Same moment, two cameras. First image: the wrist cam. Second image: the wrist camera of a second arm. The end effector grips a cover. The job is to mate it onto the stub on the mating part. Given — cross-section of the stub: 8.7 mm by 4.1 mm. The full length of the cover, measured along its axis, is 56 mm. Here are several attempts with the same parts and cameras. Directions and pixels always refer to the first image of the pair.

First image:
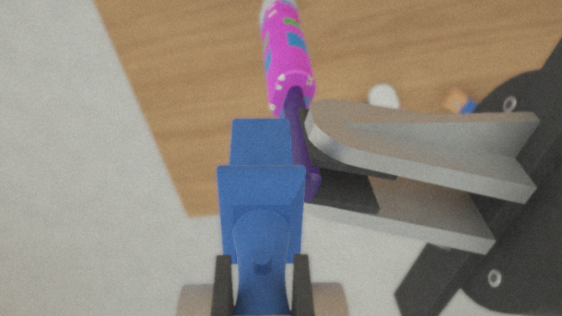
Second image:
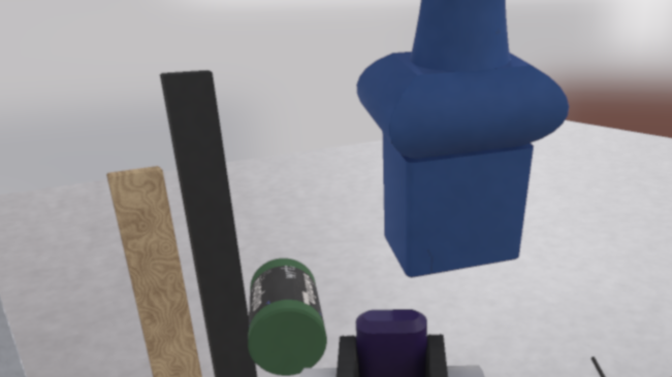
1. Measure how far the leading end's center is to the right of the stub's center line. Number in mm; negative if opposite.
-9.1

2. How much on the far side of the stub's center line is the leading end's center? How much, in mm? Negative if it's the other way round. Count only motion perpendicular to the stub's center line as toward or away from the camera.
-12.7

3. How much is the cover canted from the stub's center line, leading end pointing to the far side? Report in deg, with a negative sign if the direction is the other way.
1

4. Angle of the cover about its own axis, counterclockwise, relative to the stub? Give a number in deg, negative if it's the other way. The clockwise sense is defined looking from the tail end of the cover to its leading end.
16
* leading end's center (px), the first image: x=261, y=151
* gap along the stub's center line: 0.4 mm

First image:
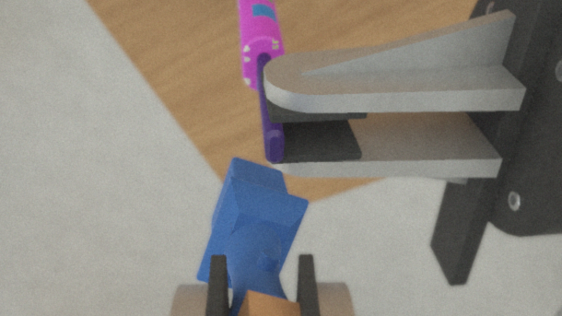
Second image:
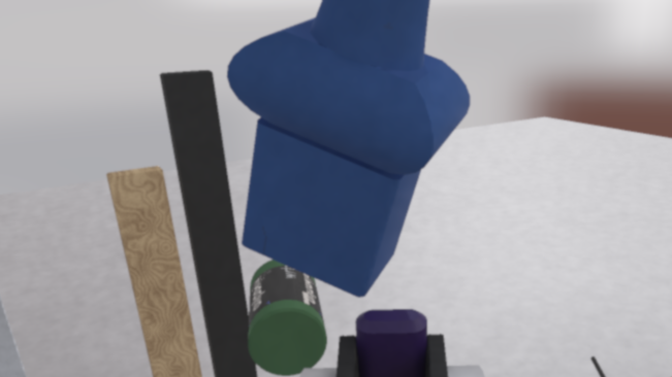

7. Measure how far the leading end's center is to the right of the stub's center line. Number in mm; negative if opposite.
-7.0

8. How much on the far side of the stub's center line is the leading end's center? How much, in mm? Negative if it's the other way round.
8.0

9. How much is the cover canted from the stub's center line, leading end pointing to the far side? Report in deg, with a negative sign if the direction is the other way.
15

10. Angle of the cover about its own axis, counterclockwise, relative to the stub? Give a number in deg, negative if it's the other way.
-21
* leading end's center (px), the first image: x=246, y=196
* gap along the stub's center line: 5.1 mm

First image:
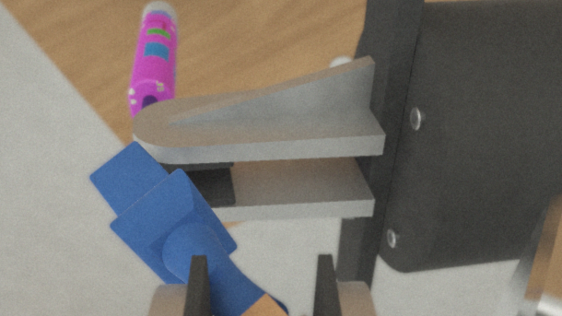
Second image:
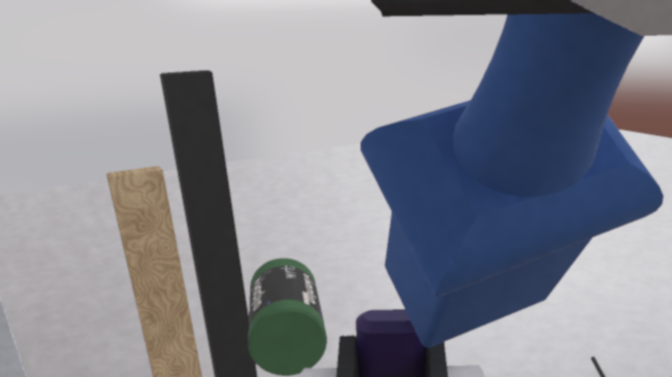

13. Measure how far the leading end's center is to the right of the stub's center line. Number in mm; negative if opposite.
-1.8

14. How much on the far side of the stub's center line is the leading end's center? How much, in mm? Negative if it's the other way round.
-8.3

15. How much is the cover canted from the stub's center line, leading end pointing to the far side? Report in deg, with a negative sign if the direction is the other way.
12

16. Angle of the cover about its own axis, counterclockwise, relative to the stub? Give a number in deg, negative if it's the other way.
24
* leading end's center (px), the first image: x=133, y=184
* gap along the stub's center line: 5.1 mm
